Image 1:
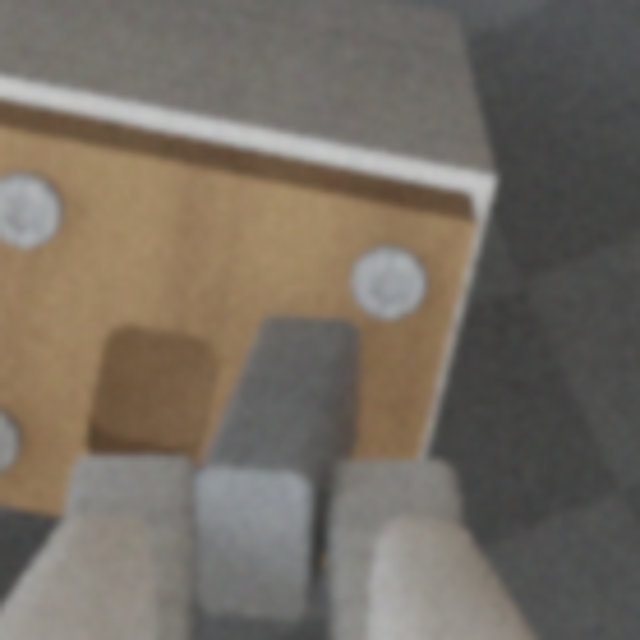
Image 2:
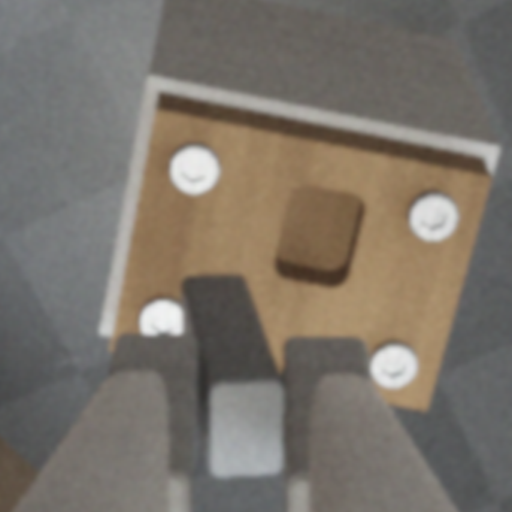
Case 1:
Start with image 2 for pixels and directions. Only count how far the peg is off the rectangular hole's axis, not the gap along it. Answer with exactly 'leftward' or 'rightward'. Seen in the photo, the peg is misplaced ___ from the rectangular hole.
leftward
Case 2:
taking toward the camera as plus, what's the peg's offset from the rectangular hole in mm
-5.4 mm
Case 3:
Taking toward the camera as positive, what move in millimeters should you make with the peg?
5.4 mm
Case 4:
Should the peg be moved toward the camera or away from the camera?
toward the camera
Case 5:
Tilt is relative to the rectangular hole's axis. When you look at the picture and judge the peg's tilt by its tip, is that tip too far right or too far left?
The tip is too far left.
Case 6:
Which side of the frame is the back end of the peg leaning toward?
Right
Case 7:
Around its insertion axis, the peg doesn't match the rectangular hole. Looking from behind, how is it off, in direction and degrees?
Counter-clockwise by 11°
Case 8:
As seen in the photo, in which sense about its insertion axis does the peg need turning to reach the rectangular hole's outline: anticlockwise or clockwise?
clockwise
